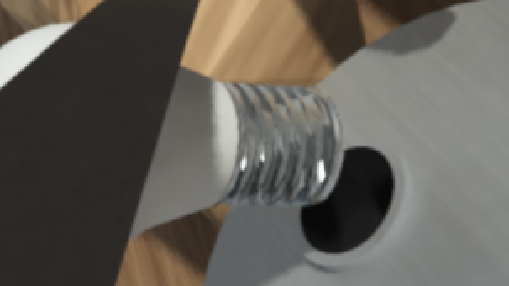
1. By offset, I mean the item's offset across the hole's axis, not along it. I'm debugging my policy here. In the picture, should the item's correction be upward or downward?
Downward
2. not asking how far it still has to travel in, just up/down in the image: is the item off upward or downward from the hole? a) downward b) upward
b
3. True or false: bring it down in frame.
True
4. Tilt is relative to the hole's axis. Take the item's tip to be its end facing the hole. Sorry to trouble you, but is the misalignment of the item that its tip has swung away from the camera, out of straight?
No
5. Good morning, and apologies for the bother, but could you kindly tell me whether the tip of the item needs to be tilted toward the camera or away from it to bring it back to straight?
Away
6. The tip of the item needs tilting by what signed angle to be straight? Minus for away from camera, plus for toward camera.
-6.9°
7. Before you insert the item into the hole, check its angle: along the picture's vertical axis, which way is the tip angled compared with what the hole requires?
Up
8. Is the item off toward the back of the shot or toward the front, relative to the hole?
Toward the front
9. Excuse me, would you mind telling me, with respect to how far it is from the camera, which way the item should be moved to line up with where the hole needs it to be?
Farther from the camera
